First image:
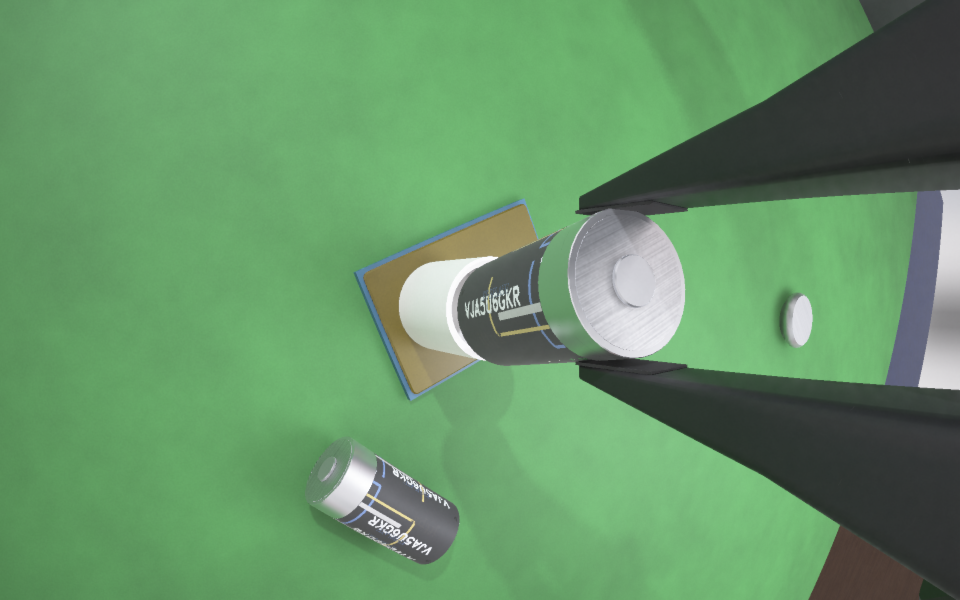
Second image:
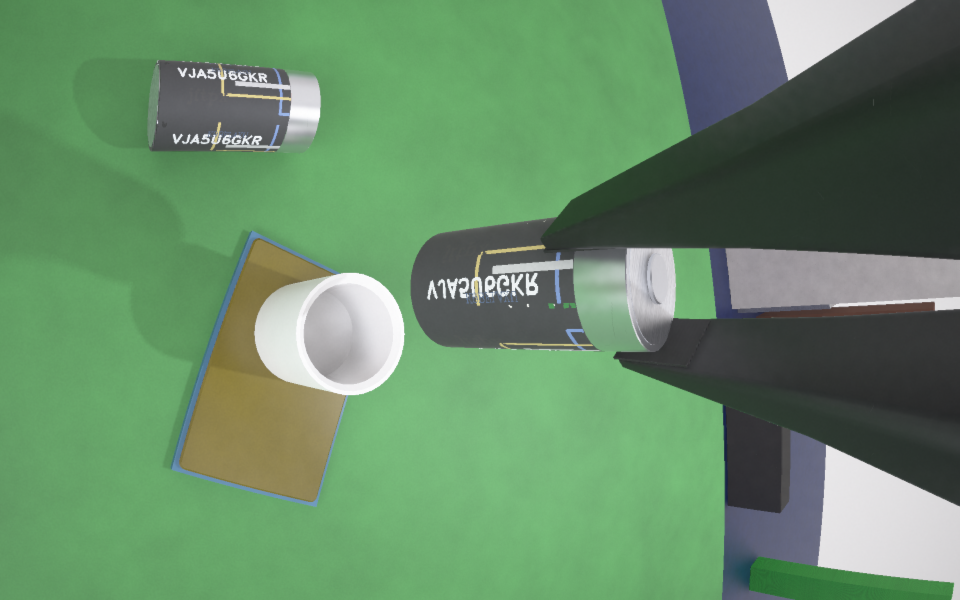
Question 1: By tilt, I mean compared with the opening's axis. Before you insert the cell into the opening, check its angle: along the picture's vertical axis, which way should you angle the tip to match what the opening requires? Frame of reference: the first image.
Up
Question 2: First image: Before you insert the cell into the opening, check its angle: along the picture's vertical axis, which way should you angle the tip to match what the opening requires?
Up
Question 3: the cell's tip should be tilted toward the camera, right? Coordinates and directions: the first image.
yes
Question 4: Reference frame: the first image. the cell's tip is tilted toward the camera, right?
no
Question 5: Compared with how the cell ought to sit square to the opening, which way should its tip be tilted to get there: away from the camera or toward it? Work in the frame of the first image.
Toward it
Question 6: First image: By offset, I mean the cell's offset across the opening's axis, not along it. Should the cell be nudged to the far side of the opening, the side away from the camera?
Yes
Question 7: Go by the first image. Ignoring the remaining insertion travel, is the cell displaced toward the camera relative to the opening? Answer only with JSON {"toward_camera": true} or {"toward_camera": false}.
{"toward_camera": true}
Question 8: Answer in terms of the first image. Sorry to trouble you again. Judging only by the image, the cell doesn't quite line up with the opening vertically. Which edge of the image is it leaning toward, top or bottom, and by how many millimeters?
Bottom, 1.0 mm
